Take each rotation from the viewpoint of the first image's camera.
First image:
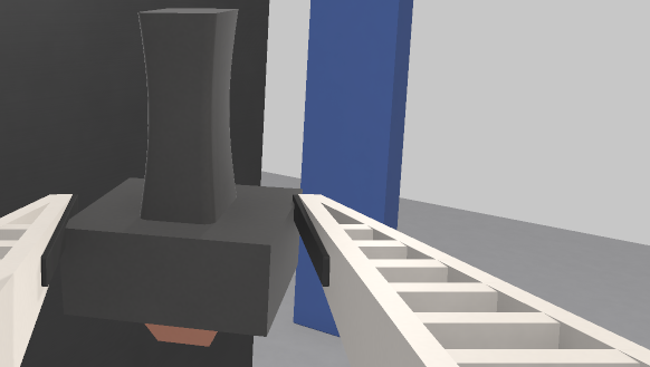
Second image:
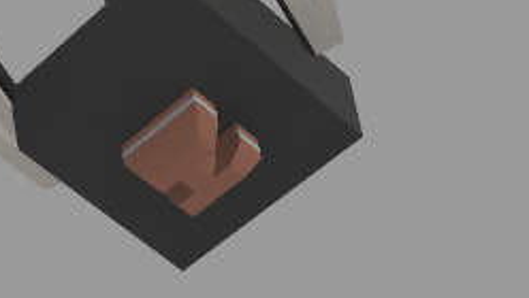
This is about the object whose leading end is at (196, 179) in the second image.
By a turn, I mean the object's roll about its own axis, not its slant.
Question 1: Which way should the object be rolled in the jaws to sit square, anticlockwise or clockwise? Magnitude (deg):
anticlockwise, 15°
